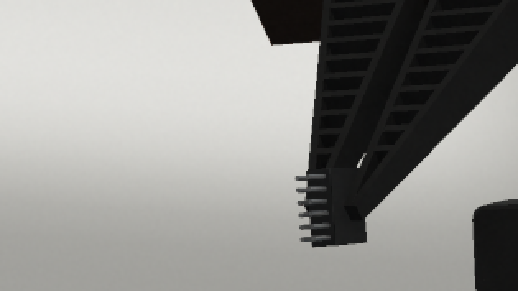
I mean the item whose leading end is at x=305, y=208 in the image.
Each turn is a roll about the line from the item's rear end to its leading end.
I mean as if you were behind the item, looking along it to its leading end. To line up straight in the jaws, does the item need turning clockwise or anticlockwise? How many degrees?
4° anticlockwise
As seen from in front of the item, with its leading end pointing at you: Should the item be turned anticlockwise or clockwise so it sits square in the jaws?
clockwise
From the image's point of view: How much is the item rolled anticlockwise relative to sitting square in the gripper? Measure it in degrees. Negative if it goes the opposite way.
4
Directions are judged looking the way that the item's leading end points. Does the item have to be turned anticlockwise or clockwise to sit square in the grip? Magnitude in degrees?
4° anticlockwise
